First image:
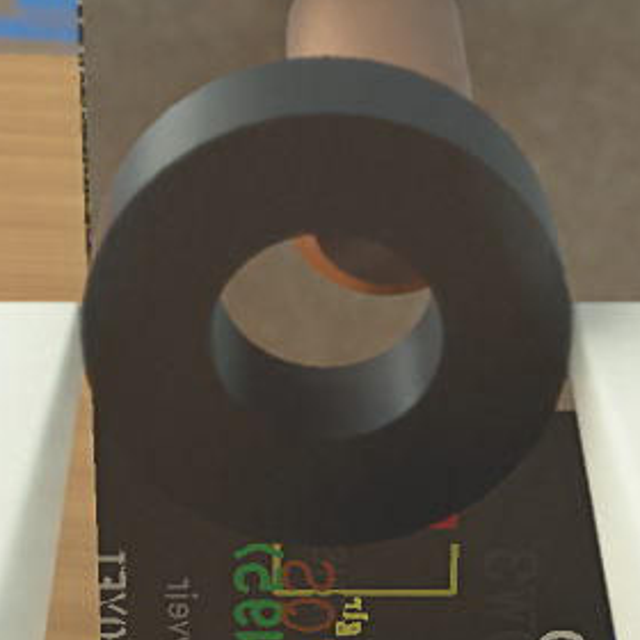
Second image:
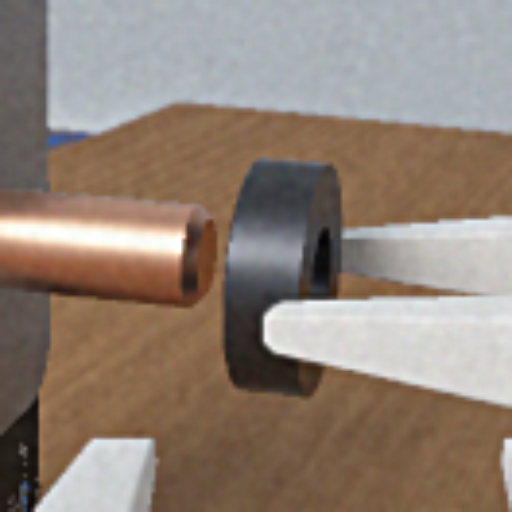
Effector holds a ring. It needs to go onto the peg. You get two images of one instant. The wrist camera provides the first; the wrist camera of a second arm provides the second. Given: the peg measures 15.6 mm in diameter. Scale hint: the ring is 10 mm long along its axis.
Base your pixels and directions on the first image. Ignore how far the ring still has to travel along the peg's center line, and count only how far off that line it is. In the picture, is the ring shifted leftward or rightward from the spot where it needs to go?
It's shifted leftward.
